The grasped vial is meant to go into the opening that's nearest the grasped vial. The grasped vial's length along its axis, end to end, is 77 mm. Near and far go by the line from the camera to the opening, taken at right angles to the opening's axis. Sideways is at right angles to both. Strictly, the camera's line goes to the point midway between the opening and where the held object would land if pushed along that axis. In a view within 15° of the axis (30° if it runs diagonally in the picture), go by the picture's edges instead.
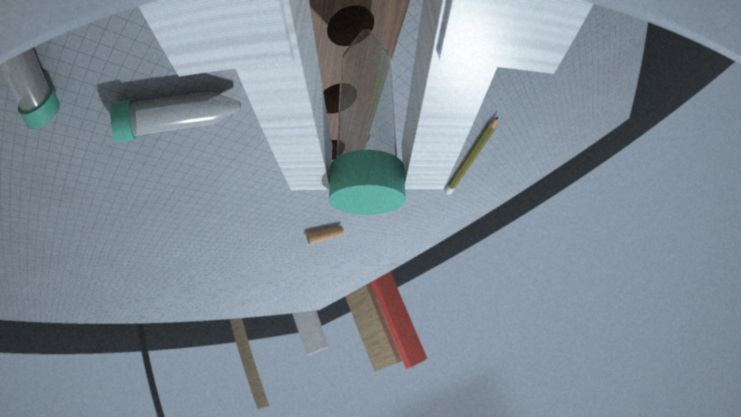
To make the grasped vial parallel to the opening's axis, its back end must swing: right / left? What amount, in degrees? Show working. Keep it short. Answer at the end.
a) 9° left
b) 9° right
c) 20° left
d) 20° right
Leading end at (366, 33)
50 mm back along its center line: (366, 127)
If it were straight, that would be at (418, 115)
The difference has a component of 50.7 px left
At about 2.94 px/mm, that's 50.7 / 2.94 = 17.2 mm
Its back end leans asin(17.2 / 50) = 20° that way, so its leading end points right
Final answer: d
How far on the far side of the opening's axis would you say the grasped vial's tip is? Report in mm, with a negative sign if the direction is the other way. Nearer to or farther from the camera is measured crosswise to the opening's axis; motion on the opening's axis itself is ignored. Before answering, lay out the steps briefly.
Leading end at (366, 33), opening at (351, 26)
Gap along the axis ≈ 1.0 mm
Pushed straight in, it lands at (365, 32)
Its miss has a component of 12.4 px farther from the camera
Scale that way ≈ 1.79 px/mm
Offset = 12.4 / 1.79 = 6.9 mm
Final answer: 6.9
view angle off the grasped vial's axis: 39°
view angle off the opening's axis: 38°
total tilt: 21°
